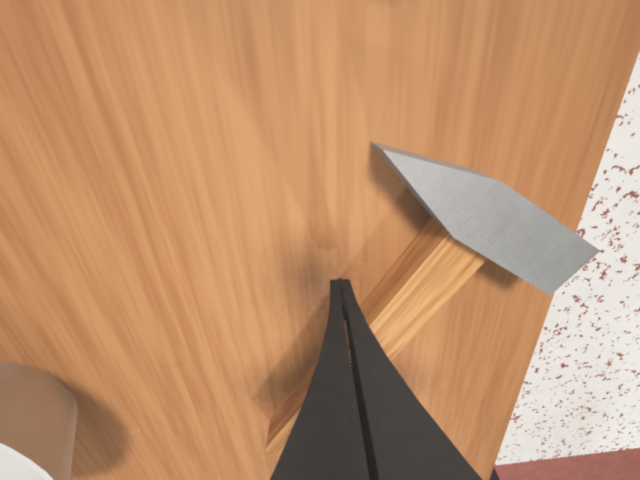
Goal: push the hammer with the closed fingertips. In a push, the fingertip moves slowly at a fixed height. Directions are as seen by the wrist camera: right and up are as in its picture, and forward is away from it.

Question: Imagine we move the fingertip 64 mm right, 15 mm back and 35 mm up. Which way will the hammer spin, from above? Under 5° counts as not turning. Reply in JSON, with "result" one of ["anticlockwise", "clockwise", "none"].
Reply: {"result": "clockwise"}

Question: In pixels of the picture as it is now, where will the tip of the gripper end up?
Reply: (505, 200)

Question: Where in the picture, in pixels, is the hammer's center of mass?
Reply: (470, 237)
